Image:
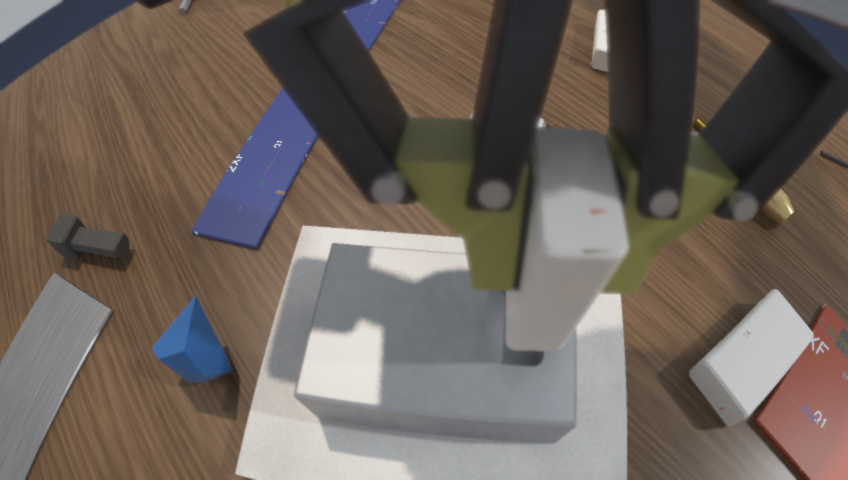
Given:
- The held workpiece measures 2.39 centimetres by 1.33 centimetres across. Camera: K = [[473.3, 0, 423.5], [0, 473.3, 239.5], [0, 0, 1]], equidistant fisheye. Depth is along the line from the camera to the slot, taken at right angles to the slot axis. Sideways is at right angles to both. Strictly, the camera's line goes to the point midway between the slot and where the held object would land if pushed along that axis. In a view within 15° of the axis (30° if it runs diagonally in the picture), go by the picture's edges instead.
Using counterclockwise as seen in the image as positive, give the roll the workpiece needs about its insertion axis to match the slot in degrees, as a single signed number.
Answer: -3

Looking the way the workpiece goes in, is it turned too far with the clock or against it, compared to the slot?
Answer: Against it

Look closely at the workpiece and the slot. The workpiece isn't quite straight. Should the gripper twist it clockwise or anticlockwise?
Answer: clockwise

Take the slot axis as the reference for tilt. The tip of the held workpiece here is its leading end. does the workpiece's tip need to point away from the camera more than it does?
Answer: no

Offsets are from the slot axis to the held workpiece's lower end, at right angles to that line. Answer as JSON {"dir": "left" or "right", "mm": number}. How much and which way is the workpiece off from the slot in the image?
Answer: {"dir": "right", "mm": 3.0}

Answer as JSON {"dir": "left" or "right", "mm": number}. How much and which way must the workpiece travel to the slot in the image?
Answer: {"dir": "left", "mm": 3.0}

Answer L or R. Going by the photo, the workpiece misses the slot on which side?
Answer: R

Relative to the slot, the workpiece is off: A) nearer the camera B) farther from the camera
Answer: B
